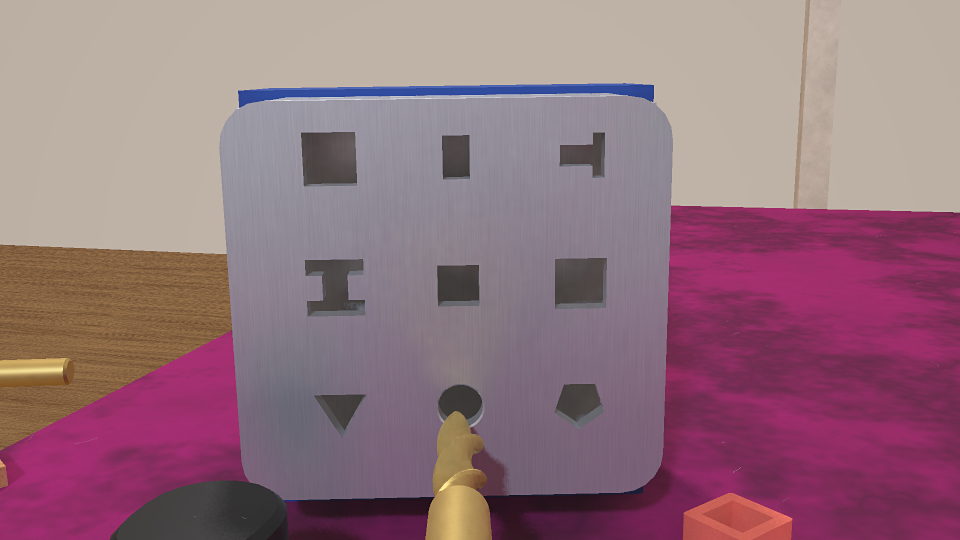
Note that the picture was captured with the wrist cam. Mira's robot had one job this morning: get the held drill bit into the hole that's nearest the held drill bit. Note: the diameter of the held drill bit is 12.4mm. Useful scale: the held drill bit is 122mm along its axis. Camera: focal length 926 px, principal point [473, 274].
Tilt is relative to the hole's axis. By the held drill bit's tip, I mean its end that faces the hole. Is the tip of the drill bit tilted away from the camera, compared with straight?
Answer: Yes
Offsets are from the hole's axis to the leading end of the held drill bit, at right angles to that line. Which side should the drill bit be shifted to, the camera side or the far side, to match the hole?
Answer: The camera side, 3.3 mm.
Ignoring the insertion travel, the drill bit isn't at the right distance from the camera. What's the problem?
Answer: It's too far from the camera.
